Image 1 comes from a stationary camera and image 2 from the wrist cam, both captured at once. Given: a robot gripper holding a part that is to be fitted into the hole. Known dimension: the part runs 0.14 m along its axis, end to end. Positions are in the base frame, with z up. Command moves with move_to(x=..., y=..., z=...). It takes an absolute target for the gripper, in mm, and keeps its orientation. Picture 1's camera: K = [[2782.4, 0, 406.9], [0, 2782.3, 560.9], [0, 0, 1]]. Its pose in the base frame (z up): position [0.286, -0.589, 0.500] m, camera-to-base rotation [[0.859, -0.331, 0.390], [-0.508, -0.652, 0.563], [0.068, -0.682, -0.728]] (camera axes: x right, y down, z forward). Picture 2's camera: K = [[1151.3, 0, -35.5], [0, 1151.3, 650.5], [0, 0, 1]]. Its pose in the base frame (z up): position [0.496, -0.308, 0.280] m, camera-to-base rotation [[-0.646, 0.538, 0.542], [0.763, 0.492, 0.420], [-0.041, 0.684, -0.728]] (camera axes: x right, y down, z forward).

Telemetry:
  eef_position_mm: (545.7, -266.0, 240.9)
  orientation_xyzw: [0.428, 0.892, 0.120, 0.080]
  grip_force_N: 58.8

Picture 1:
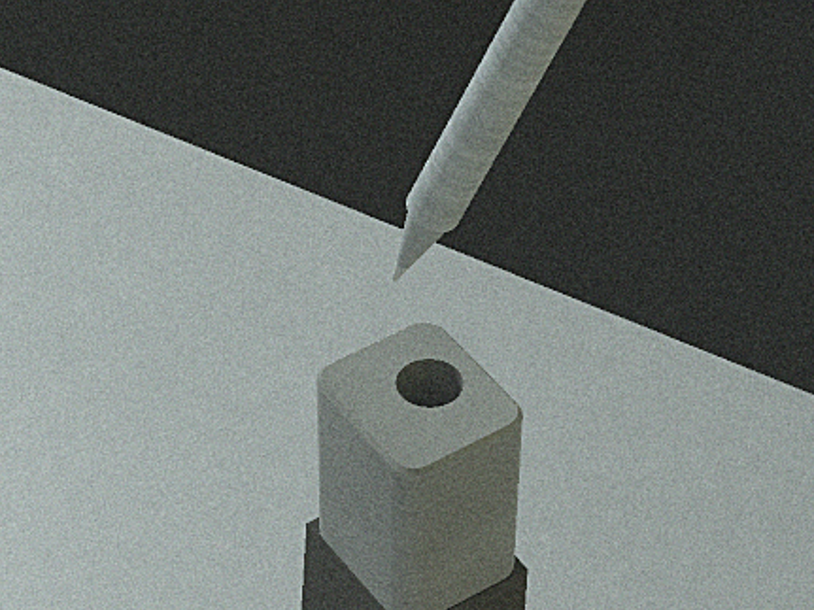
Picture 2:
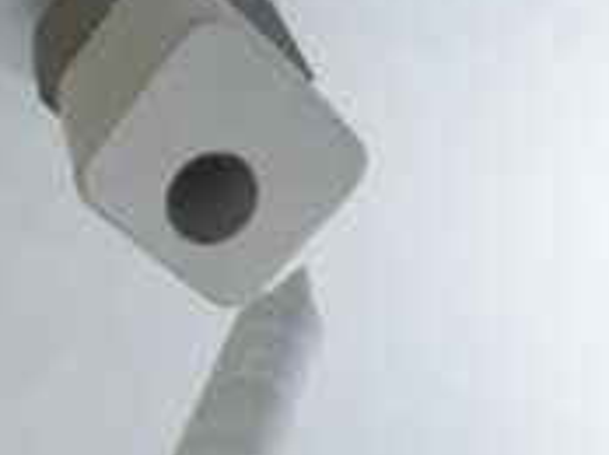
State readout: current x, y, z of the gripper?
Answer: (545.7, -266.0, 240.9)
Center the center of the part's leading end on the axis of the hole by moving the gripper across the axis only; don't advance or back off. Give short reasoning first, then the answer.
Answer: Now at (545.7, -266.0, 240.9)
Move by (5.0, -6.3, 0.3)
x: 545.7 + 5.0 = 550.7
y: -266.0 - 6.3 = -272.3
z: 240.9 + 0.3 = 241.2
Answer: move_to(x=550.7, y=-272.3, z=241.2)
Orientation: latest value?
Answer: [0.428, 0.892, 0.120, 0.080]
